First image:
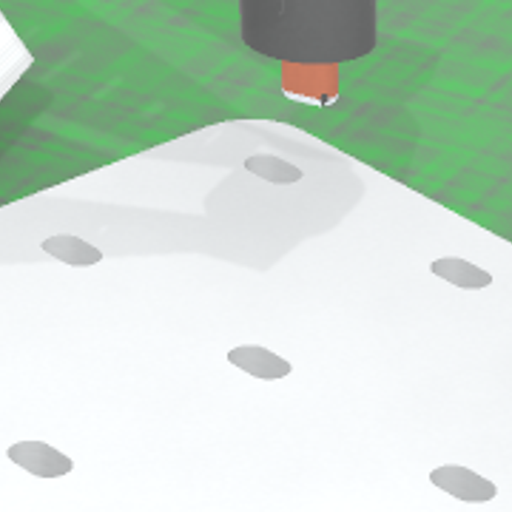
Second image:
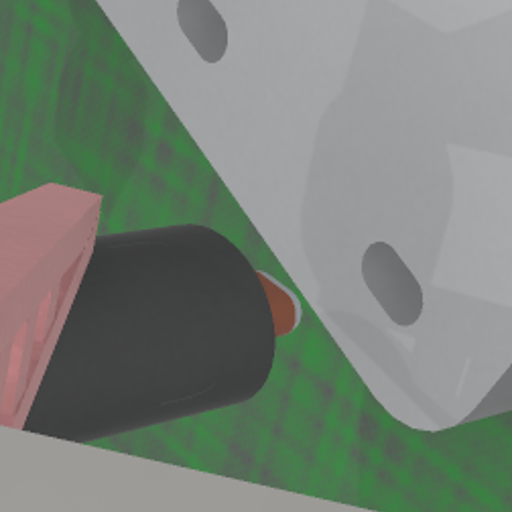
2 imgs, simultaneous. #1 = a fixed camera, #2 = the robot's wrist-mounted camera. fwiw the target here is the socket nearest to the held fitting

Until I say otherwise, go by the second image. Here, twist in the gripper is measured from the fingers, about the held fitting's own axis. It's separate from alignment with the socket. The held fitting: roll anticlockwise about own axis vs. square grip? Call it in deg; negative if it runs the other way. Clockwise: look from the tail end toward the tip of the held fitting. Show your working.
Across its tip, its midline runs from [270, 318] to [280, 282]
Square in the fingers, that would run from [271, 318] to [280, 282]
So it's rolled about 2° clockwise
Answer: -2
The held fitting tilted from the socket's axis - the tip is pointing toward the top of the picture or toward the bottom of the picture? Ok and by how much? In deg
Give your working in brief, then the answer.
Tip at [275, 300]
20 mm back along its center line: [89, 337]
If it were straight, that would be at [86, 333]
The difference has a component of 4.0 px toward the bottom of the picture
At about 12.74 px/mm, that's 4.0 / 12.74 = 0.3 mm
Its tail end leans asin(0.3 / 20) = 1° that way, so its tip points toward the top of the picture
Answer: up, 1 deg
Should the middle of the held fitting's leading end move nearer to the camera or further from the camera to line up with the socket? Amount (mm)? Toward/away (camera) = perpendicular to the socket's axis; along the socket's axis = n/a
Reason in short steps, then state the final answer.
The second image: tip at [275, 300], socket at [391, 283]
The first image: tip at [310, 96], socket at [273, 169]
Let g be the gap along the axis, d the offset away from the second image's camera, and s the offset downward in the second image
s ≈ -0.3 mm
In the second image it looks 10.3 mm out along the axis: 0.7 g + 0.71 d = 10.3
In the first image it looks 4.7 mm across the axis (right is positive): 1.0 d - 0.1 s = 4.7
Solving: g = 10.0 mm, d = 4.7 mm
Answer: nearer, 4.7 mm
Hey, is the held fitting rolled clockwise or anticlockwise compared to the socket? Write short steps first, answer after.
Across its tip, its midline runs from [270, 318] to [280, 282]
Matched to the socket, that would run from [266, 314] to [284, 287]
So it's rolled about 19° anticlockwise
Answer: anticlockwise
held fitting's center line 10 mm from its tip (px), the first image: [308, 21]
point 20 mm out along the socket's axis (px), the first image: [271, 21]
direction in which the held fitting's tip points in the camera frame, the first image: [-0.02, 0.80, 0.60]
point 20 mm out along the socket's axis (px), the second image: [221, 313]
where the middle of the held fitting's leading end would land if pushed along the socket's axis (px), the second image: [355, 287]
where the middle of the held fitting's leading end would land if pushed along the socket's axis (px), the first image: [311, 168]
